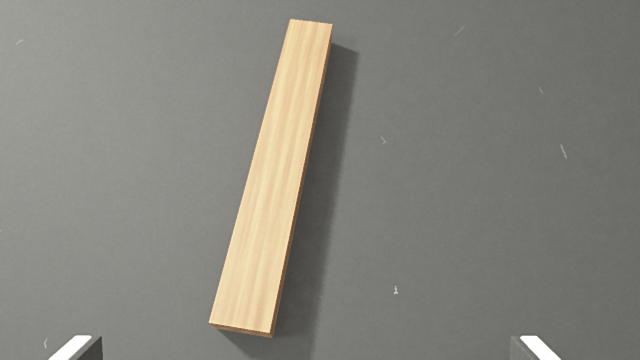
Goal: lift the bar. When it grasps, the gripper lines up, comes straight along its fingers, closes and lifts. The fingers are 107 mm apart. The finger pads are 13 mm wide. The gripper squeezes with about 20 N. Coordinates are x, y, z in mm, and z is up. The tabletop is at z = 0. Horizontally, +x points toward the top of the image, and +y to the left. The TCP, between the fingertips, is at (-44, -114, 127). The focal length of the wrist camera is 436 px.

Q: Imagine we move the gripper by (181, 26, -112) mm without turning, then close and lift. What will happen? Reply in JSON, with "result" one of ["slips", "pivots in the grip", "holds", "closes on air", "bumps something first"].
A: {"result": "holds"}

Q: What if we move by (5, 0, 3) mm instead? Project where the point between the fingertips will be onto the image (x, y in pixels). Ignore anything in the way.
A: (306, 337)

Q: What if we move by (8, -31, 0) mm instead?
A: (421, 328)

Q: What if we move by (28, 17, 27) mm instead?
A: (236, 220)

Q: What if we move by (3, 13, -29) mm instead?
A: (267, 358)
